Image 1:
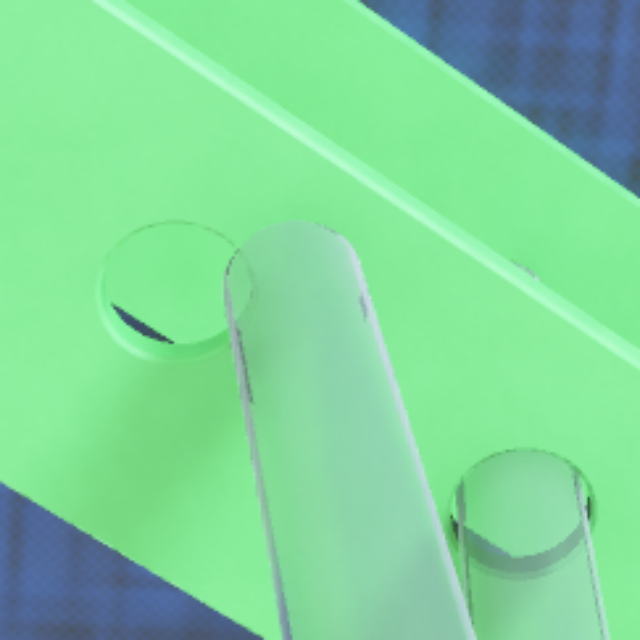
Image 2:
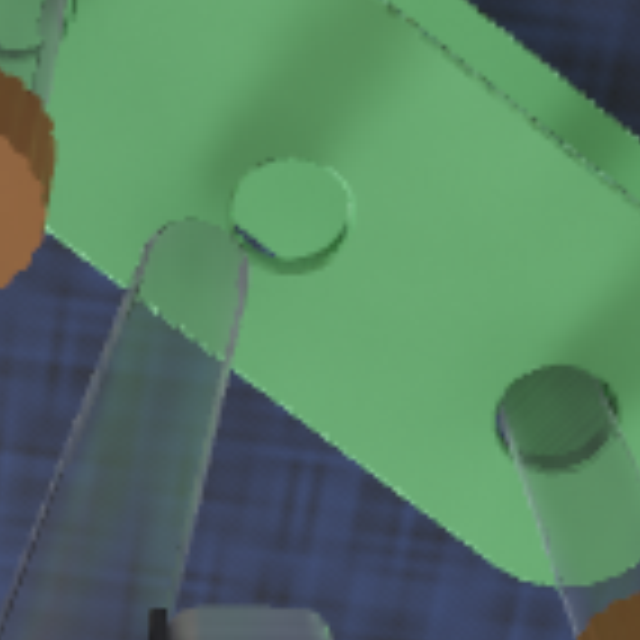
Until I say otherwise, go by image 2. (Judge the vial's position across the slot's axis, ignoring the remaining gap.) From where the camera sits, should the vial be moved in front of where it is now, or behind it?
in front

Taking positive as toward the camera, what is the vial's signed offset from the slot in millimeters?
-2 mm

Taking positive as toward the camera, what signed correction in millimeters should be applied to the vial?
+2 mm

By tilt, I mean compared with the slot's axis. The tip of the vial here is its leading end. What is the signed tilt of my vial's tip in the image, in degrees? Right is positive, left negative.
8°

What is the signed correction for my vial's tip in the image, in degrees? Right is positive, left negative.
-8°

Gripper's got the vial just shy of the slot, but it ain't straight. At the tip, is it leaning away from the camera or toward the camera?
Away

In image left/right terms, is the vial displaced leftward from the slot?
Yes

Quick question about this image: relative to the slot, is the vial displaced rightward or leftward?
It's displaced leftward.
